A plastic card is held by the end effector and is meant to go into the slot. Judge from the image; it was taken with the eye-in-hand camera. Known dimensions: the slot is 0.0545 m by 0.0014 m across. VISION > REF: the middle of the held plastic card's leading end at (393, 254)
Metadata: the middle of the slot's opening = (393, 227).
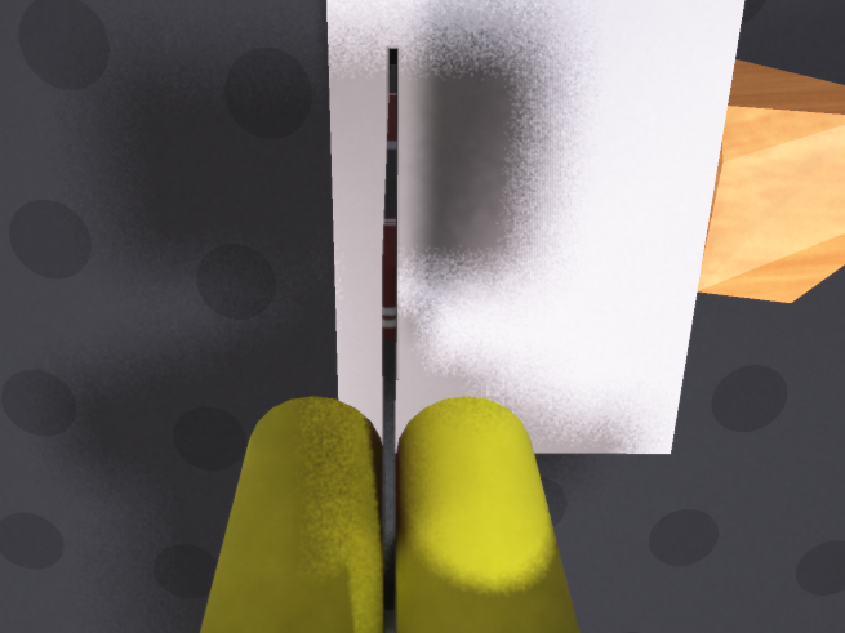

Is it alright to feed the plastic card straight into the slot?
Yes. It's lined up and straight, so guide it straight in.
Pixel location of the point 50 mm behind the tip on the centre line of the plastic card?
(391, 401)
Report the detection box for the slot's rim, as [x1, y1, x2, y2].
[388, 55, 398, 373]
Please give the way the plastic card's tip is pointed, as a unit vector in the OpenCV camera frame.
[0.01, -0.50, 0.87]
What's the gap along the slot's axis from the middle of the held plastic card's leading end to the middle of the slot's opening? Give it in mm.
14.5 mm
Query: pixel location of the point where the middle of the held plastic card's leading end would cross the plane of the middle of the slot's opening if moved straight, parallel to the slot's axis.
(393, 227)
